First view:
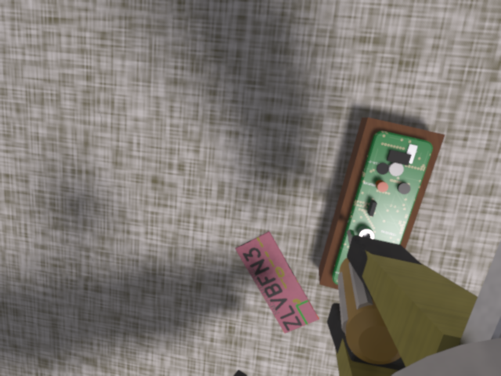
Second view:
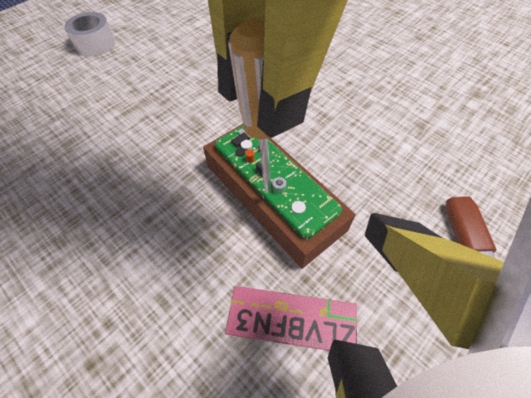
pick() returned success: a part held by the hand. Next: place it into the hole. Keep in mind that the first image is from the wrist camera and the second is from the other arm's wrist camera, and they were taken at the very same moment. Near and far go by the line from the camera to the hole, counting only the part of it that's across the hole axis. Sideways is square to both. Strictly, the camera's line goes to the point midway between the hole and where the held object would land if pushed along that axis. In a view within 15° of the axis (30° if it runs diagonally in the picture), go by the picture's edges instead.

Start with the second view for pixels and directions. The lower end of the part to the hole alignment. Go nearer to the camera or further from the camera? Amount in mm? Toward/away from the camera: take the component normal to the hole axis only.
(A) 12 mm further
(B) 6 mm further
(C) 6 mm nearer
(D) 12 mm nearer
B
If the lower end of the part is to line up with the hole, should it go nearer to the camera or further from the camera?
Further
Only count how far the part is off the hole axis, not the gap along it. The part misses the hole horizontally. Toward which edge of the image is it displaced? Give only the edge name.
left
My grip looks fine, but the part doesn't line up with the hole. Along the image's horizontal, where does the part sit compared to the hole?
To the left of it.
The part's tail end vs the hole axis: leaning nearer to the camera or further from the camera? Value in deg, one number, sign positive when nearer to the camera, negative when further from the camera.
1.2
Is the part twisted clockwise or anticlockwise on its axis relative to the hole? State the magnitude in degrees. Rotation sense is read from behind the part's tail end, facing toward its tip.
Hard to tell from this view: somewhere between 23.0° clockwise and 9.0° anticlockwise. A closer look or another angle would help.
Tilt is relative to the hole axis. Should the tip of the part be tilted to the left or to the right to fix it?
The tip should be tilted to the left.
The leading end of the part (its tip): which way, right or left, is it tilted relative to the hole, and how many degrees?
Right, 3.0°
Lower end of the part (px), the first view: x=350, y=232
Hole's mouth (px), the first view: x=366, y=236
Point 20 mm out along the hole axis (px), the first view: x=373, y=250
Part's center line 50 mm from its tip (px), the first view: x=360, y=270
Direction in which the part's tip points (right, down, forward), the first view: [0.19, -0.17, 0.97]
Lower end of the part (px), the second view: x=267, y=190
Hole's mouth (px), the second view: x=279, y=182
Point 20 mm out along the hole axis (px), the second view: x=280, y=160
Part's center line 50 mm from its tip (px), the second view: x=262, y=128
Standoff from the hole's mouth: 0 mm
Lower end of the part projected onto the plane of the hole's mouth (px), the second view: x=267, y=190
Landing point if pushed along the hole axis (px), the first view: x=350, y=232
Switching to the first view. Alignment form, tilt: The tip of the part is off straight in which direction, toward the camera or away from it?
The tip is off straight by 2.7° away from the camera.
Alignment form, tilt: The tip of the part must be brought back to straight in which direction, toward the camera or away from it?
The tip must be brought back 2.7° toward the camera.
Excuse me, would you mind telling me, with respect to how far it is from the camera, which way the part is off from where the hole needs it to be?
Too near the camera
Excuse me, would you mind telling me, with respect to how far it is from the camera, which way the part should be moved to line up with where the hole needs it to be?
Farther from the camera
